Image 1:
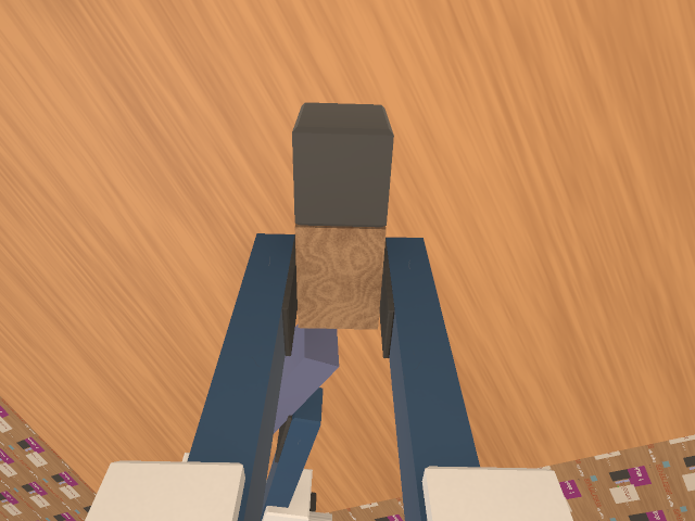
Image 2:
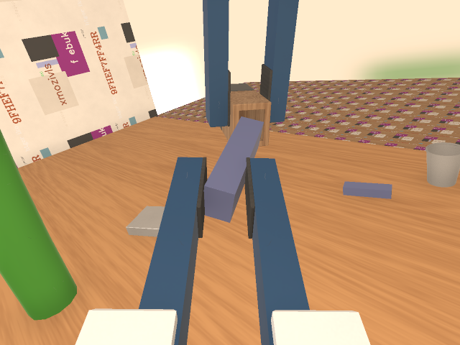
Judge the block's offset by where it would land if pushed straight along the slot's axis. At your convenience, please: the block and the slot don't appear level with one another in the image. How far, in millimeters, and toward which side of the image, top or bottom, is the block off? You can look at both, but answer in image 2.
Toward the top, 1.9 mm
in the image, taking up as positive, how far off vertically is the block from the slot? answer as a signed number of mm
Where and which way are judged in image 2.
+1.9 mm
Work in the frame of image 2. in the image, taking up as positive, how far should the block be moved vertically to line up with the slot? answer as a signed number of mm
-1.9 mm
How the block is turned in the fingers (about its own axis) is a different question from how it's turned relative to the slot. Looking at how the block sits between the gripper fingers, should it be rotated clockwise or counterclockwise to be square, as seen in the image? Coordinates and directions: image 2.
Counterclockwise
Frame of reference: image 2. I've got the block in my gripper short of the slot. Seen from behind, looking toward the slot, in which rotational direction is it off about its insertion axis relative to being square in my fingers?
Clockwise
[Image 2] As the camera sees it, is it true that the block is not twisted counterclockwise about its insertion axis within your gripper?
Yes
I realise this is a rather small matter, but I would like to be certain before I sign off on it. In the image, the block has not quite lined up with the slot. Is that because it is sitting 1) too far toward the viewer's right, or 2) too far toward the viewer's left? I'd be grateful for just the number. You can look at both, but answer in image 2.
2
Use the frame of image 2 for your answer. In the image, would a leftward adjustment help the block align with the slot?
No
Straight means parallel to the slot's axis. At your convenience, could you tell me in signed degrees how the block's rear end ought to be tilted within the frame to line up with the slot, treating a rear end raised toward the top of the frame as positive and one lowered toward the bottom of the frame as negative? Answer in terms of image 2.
+10°
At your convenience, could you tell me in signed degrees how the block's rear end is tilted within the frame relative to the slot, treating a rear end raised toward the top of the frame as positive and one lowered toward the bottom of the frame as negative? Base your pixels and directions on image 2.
-10°
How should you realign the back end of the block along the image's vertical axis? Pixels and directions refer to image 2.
Tilt it up
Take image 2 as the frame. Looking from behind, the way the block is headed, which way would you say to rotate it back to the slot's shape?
Counterclockwise.
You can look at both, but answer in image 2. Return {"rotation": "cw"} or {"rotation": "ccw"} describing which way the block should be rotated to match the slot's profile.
{"rotation": "ccw"}
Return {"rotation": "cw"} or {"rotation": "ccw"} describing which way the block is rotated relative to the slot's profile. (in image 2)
{"rotation": "cw"}
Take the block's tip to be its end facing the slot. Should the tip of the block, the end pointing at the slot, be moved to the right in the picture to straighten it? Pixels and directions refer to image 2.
No
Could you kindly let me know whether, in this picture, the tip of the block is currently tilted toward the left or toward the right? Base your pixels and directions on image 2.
The tip is tilted toward the right.
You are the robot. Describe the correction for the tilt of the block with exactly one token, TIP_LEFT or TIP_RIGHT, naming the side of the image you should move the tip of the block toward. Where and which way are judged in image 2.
TIP_LEFT
